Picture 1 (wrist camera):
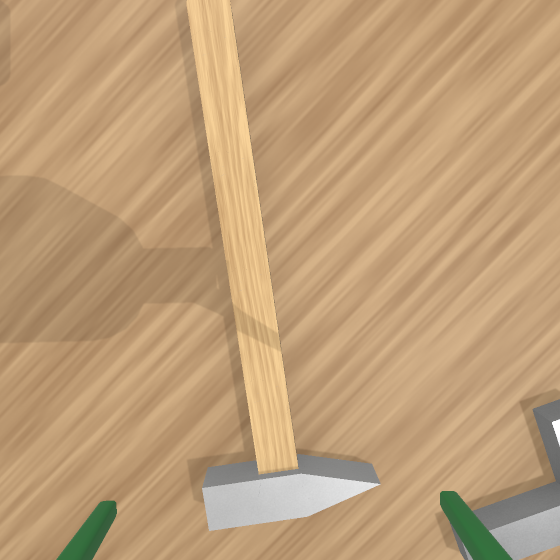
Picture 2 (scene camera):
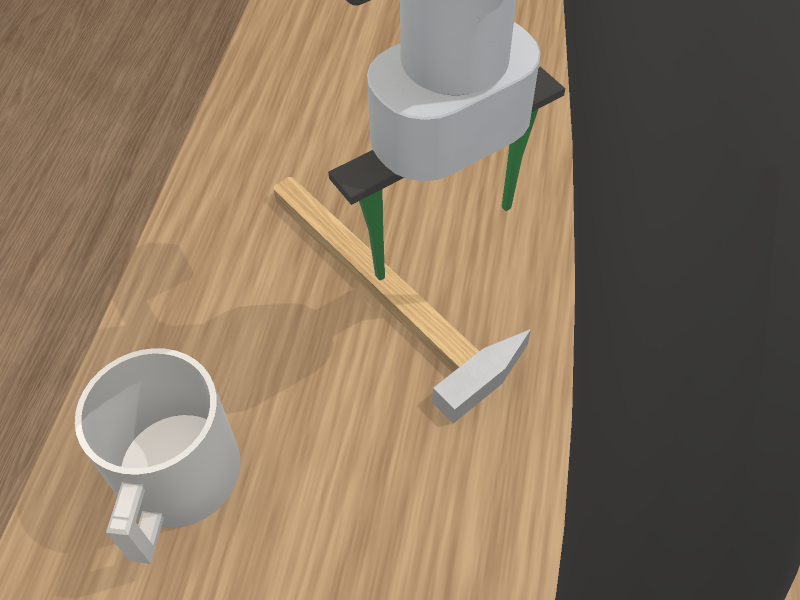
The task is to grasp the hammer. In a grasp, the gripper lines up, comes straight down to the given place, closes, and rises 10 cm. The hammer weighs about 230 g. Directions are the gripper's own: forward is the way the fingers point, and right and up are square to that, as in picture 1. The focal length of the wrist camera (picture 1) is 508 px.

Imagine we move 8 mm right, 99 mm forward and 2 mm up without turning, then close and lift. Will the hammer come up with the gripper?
Yes
